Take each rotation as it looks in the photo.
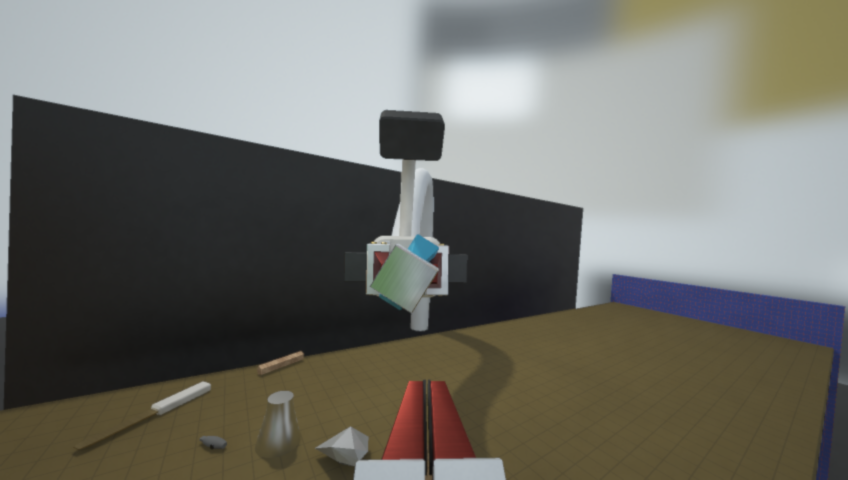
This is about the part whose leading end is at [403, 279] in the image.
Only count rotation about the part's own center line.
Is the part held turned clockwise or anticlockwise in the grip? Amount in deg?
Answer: clockwise, 30.4 degrees
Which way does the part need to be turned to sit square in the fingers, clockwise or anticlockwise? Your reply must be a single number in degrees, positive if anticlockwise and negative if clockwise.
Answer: 30.4
